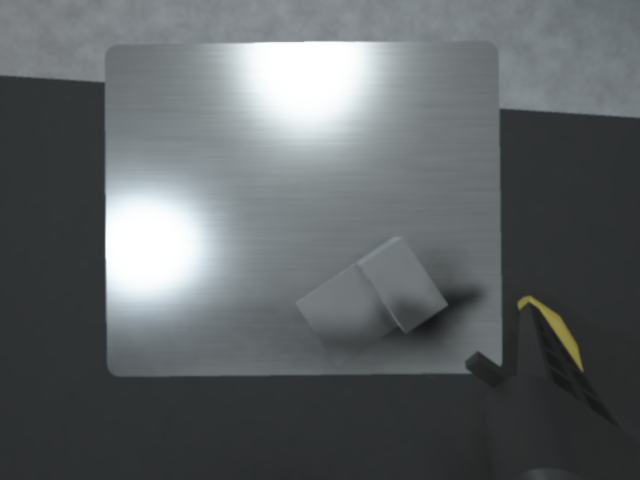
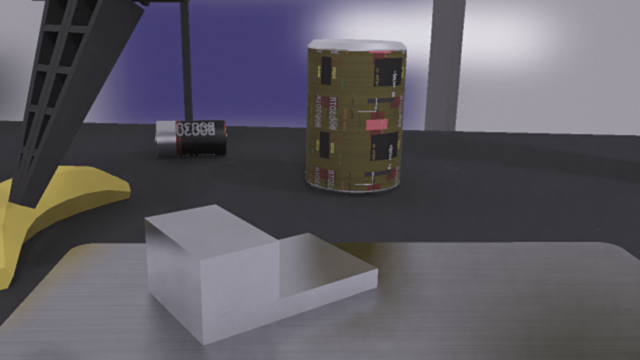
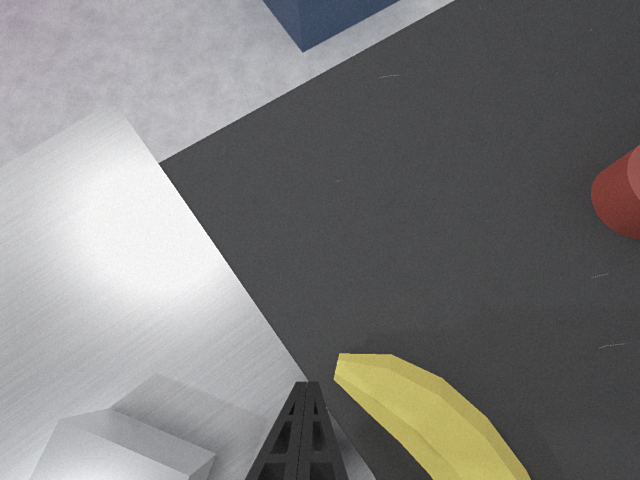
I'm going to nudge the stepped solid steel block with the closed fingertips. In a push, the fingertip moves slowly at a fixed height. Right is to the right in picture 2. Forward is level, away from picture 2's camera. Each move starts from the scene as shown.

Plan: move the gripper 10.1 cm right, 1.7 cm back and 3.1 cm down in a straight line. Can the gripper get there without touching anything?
No.

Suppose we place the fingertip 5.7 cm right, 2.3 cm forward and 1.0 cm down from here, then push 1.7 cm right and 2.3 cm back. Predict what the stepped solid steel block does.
It slides, and turns counterclockwise by about 10° (seen from above).

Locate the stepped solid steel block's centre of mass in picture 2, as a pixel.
(237, 268)

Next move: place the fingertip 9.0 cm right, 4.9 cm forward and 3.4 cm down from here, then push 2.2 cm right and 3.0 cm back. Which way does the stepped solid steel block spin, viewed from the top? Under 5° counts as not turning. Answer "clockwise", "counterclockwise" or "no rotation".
clockwise

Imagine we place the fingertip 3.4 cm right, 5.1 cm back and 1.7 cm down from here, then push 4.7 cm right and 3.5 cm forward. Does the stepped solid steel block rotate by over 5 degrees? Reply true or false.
false

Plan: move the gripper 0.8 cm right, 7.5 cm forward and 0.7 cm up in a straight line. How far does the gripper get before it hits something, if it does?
All the way
